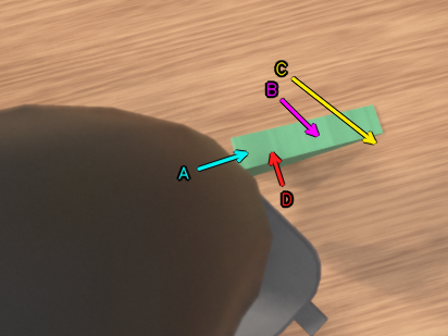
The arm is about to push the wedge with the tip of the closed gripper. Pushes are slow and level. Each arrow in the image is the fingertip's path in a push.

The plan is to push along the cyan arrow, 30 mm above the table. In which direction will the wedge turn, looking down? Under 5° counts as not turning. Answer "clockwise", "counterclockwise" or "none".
none
